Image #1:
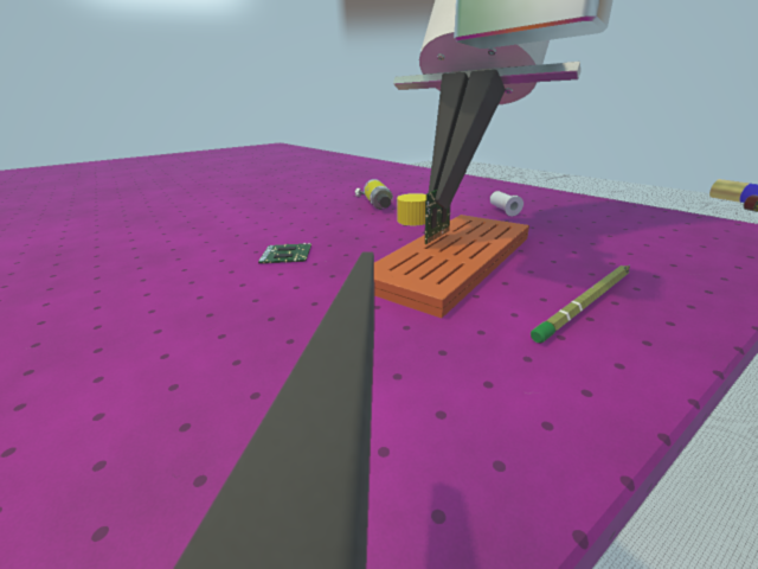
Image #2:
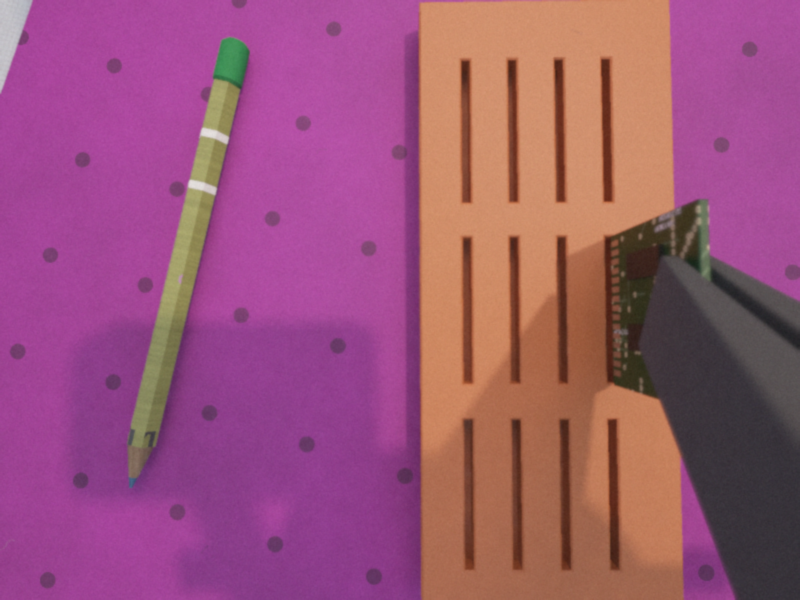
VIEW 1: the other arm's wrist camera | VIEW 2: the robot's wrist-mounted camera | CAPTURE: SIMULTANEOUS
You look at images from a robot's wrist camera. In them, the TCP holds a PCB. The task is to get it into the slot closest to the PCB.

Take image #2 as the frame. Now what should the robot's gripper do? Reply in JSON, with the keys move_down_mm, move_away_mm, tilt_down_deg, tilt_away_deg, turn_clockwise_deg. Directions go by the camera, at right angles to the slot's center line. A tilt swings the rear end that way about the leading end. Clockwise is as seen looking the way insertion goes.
{"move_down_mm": -0.2, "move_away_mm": 0.0, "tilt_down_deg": 0, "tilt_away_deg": 0, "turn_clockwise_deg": 0}

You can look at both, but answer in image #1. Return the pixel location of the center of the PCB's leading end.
(437, 237)

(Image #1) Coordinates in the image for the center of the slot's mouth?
(437, 241)

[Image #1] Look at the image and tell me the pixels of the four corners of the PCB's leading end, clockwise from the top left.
(424, 244), (447, 230), (449, 231), (426, 244)

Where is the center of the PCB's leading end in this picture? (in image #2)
(615, 310)

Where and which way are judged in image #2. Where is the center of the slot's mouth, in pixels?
(610, 309)

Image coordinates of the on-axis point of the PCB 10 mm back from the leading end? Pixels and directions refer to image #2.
(635, 309)

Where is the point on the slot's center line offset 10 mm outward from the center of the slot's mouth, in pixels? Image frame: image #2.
(630, 308)

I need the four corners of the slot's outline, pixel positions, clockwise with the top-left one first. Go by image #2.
(604, 236), (614, 236), (616, 383), (607, 383)

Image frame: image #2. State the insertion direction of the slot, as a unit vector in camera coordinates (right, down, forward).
[0.01, 0.04, 1.00]

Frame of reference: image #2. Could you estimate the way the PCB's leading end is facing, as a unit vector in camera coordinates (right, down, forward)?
[0.02, 0.04, 1.00]

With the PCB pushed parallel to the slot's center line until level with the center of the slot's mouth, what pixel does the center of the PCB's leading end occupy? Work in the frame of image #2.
(610, 310)

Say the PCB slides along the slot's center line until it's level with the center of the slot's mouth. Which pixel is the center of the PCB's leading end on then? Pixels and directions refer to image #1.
(437, 241)
